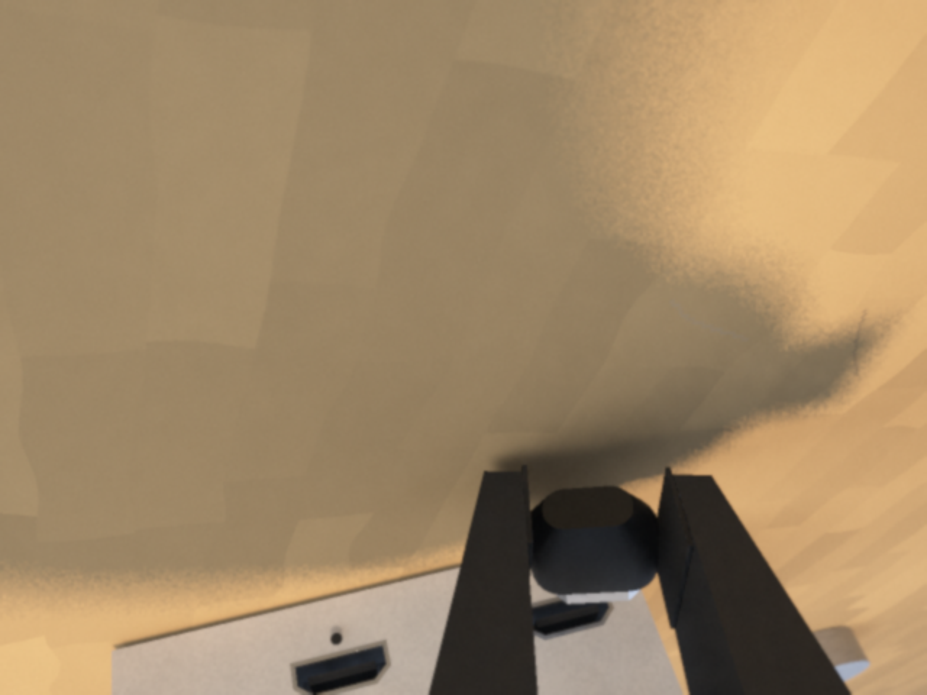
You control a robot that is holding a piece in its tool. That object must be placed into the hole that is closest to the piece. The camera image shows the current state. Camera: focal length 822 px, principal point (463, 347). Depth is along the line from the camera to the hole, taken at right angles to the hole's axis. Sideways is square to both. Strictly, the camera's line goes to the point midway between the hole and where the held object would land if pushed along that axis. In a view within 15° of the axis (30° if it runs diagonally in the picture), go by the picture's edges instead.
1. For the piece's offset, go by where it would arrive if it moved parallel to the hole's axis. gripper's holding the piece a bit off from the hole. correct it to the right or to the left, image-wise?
to the left
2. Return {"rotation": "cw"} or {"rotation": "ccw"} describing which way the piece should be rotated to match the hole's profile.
{"rotation": "ccw"}
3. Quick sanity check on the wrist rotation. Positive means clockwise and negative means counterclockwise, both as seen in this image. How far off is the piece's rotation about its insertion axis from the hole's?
15°
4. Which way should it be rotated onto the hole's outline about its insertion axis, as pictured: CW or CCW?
CCW
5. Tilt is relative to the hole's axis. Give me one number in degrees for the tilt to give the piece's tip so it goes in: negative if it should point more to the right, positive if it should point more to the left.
+11°
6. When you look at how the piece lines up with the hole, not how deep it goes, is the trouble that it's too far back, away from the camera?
Yes
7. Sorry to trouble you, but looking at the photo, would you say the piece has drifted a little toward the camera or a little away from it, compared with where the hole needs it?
away
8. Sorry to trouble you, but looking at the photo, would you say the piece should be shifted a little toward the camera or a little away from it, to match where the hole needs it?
toward
